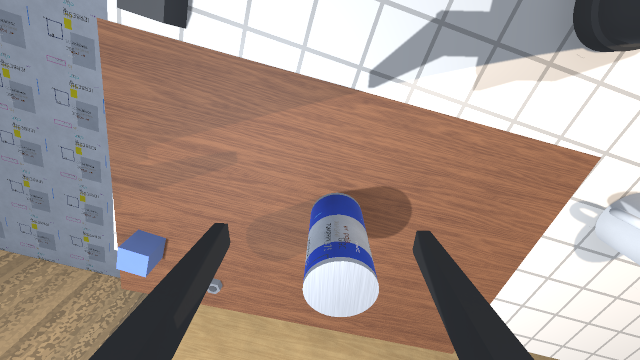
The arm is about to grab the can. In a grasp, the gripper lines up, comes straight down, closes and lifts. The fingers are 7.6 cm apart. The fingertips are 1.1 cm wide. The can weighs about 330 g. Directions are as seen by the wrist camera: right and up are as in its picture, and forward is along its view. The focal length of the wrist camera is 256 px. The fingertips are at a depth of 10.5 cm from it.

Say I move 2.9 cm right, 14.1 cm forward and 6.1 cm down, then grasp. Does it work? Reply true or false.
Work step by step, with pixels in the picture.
Open fingertips: (311, 265) and (390, 268)
Their height above the table: 9.5 cm
Way in: a finger hits the can at (309, 292).
Answer: false

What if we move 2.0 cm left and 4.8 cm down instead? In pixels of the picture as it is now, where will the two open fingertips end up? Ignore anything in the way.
(181, 349) and (366, 357)

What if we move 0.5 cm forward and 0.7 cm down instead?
(233, 246) and (409, 253)

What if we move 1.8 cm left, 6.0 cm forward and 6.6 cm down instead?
(234, 316) and (351, 321)

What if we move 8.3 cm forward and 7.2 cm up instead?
(269, 111) and (372, 114)

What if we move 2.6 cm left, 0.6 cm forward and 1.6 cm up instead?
(174, 192) and (349, 198)

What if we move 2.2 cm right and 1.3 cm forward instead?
(286, 227) and (452, 233)
